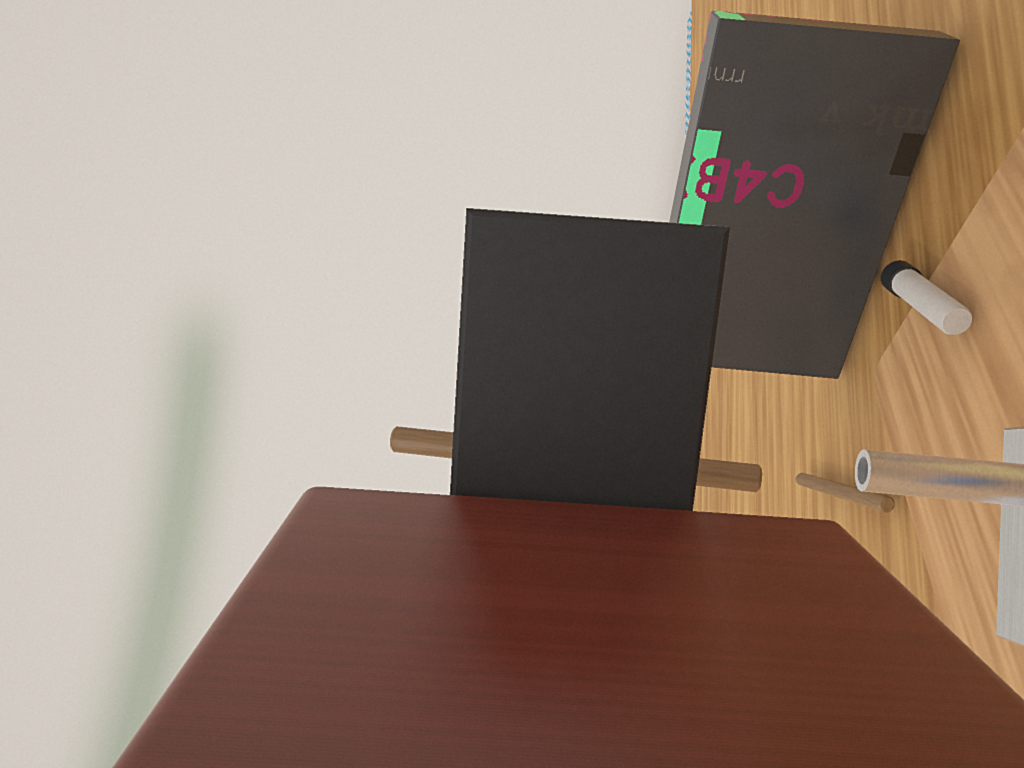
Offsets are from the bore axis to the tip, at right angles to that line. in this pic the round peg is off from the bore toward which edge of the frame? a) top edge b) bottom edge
b
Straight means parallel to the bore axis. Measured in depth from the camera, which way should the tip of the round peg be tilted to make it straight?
Away from the camera
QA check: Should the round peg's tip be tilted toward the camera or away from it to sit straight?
The tip should be tilted 4° away from the camera.
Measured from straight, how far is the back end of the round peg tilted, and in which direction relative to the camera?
4°, away from the camera
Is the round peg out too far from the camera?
No
